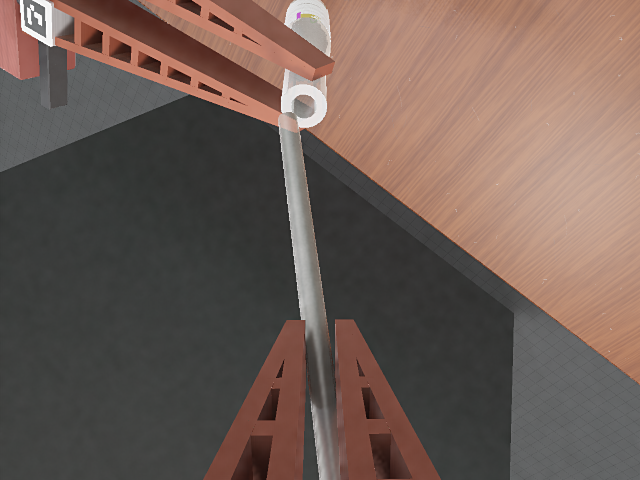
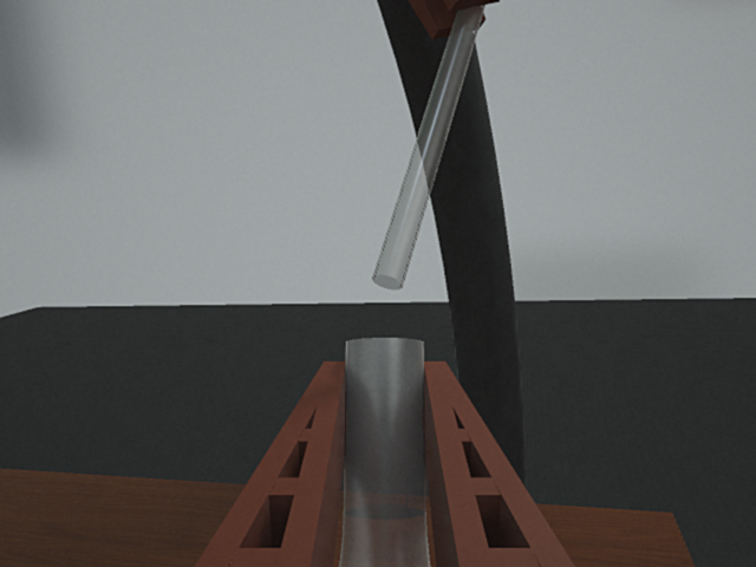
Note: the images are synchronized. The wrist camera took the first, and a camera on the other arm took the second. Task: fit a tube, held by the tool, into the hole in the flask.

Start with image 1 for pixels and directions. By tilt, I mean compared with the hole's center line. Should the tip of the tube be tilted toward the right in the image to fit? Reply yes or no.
yes
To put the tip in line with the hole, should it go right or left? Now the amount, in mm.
4.8 mm right
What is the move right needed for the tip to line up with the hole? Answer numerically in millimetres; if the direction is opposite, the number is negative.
4.8
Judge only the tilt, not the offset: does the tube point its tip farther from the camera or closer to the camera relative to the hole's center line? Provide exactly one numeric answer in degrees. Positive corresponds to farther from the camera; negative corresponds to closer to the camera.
-18
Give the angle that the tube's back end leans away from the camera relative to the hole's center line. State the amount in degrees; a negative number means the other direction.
18
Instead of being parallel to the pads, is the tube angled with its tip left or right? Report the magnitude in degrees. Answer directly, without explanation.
7° left
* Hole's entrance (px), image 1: (303, 106)
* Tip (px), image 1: (287, 119)
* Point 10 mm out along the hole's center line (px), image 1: (303, 120)
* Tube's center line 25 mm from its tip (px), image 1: (296, 182)
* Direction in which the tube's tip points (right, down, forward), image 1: [-0.13, -0.84, 0.53]
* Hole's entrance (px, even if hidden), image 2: (384, 342)
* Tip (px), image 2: (387, 282)
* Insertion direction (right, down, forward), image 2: [0.00, 0.98, -0.22]
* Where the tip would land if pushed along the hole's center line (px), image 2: (387, 339)
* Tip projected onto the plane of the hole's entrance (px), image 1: (289, 104)
